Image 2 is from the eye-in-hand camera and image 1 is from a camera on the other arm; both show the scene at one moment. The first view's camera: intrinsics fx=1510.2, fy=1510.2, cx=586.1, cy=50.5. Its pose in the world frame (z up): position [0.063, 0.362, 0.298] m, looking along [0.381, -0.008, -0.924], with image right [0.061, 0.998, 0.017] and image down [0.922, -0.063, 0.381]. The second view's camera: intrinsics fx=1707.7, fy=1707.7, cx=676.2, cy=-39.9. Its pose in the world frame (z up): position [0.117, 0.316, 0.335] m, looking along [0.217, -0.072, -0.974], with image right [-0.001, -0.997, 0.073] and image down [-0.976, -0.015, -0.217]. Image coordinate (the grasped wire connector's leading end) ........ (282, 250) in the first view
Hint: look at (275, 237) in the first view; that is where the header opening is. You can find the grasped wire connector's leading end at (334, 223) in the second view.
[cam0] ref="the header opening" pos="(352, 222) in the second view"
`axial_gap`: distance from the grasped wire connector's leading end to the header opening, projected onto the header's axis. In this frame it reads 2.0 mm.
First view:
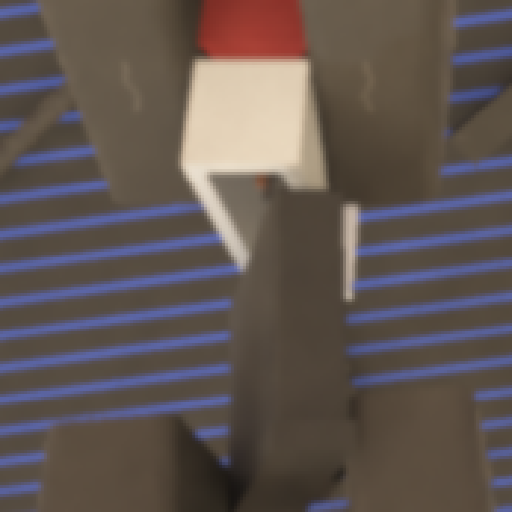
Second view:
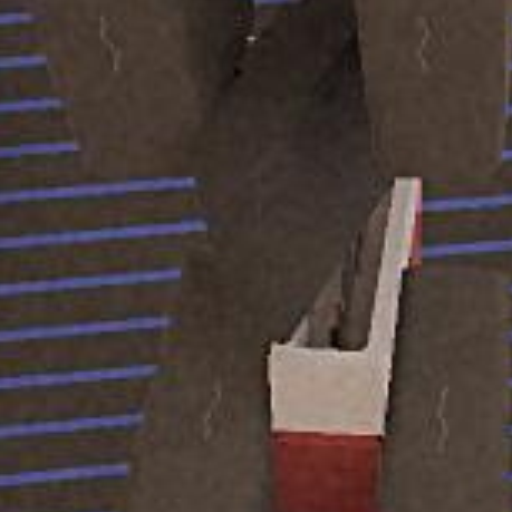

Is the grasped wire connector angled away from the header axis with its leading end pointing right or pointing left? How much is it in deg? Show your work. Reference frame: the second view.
Leading end at (334, 223)
20 mm back along its center line: (306, 46)
If it were straight, that would be at (330, 50)
The difference has a component of 23.5 px left
At about 12.96 px/mm, that's 23.5 / 12.96 = 1.8 mm
Its back end leans asin(1.8 / 20) = 5° that way, so its leading end points right
Answer: 5° right

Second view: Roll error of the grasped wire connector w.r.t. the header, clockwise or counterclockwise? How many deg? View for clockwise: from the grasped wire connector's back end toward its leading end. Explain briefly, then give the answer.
Across its leading end, its midline runs from (305, 215) to (363, 230)
Matched to the header, that would run from (302, 223) to (366, 223)
So it's rolled about 19° clockwise
Answer: 19° clockwise

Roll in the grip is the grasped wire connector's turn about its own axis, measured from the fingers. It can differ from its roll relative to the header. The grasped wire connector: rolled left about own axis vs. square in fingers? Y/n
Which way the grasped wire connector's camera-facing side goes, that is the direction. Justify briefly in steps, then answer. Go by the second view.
Across its leading end, its midline runs from (305, 215) to (363, 230)
Square in the fingers, that would run from (302, 223) to (366, 223)
So it's rolled about 19° left
Answer: Yes

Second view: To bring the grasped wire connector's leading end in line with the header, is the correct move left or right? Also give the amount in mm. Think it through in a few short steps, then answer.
Leading end at (334, 223), header at (352, 222)
Gap along the axis ≈ 2.0 mm
Pushed straight in, it lands at (334, 238)
Its miss has a component of 17.5 px left
Scale that way ≈ 11.69 px/mm
Offset = 17.5 / 11.69 = 1.5 mm
Answer: 1.5 mm right

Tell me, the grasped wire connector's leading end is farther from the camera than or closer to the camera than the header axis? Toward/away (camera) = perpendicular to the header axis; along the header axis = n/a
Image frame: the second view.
Closer

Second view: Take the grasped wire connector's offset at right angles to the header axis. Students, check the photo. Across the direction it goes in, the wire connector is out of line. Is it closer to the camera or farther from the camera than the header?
Closer

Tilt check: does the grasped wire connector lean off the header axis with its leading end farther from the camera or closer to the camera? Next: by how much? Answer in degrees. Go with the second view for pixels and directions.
2° closer

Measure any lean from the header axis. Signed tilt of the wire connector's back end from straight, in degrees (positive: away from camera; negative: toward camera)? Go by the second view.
+2°

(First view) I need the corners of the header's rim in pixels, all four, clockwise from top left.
(203, 171), (282, 171), (334, 293), (268, 293)

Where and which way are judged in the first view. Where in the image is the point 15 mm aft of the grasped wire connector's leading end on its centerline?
(283, 426)

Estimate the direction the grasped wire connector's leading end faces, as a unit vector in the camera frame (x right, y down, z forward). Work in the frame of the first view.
[-0.10, -0.88, 0.47]

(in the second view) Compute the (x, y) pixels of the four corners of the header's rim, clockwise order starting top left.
(339, 110), (405, 115), (367, 352), (290, 347)

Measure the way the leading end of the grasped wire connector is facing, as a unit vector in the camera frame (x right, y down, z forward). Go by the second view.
[-0.01, 0.79, 0.61]

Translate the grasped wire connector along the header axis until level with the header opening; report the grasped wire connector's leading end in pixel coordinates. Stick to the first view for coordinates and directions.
(285, 229)
